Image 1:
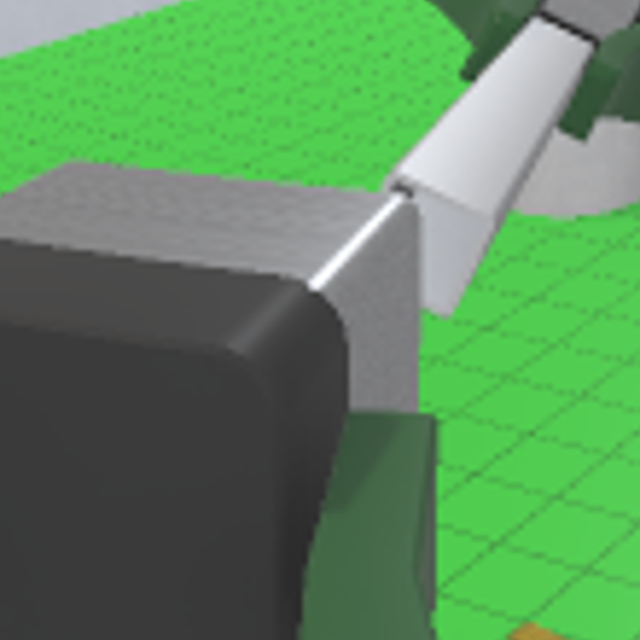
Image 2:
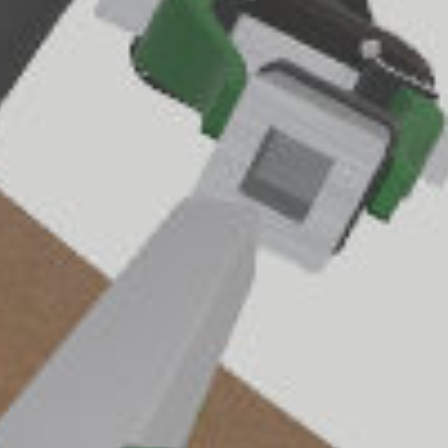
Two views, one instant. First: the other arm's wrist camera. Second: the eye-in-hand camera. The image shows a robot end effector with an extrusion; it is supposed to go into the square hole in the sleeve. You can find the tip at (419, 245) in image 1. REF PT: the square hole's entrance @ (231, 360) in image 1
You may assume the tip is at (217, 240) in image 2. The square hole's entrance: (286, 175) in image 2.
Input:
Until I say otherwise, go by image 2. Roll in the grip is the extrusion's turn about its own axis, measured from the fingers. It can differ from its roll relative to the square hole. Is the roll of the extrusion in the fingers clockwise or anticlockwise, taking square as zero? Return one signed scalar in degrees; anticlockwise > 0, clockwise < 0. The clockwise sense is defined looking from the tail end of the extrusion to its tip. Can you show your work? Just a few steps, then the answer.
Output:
Across its tip, its midline runs from (177, 236) to (257, 244)
Square in the fingers, that would run from (177, 238) to (257, 242)
So it's rolled about 3° clockwise
So: -3
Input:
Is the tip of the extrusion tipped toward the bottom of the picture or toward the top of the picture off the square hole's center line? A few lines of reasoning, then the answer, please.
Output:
Tip at (217, 240)
50 mm back along its center line: (142, 366)
If it were straight, that would be at (123, 336)
The difference has a component of 28.9 px toward the bottom of the picture
At about 10.87 px/mm, that's 28.9 / 10.87 = 2.7 mm
Its tail end leans asin(2.7 / 50) = 3° that way, so its tip points toward the top of the picture
So: Up
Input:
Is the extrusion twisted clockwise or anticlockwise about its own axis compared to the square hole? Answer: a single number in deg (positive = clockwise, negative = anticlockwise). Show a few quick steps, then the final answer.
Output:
Across its tip, its midline runs from (177, 236) to (257, 244)
Matched to the square hole, that would run from (181, 221) to (253, 258)
So it's rolled about 23° anticlockwise
So: -23
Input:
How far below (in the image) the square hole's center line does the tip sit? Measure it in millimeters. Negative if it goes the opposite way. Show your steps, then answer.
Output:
Tip at (217, 240), square hole at (286, 175)
Gap along the axis ≈ 41.7 mm
Pushed straight in, it lands at (261, 194)
Its miss has a component of 18.6 px toward the bottom of the picture
Scale that way ≈ 6.37 px/mm
Offset = 18.6 / 6.37 = 2.9 mm
So: 2.9
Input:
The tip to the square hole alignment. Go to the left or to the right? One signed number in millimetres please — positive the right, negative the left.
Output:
3.8
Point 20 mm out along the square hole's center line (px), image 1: (323, 268)
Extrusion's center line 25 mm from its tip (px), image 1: (465, 181)
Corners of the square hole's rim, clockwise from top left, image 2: (270, 126), (335, 160), (302, 225), (236, 190)
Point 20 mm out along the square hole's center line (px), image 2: (269, 193)
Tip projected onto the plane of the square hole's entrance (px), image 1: (263, 428)
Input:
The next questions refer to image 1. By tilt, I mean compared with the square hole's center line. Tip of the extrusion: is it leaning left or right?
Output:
Right.
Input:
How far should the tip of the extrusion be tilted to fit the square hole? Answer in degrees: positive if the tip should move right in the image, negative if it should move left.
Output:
-3°
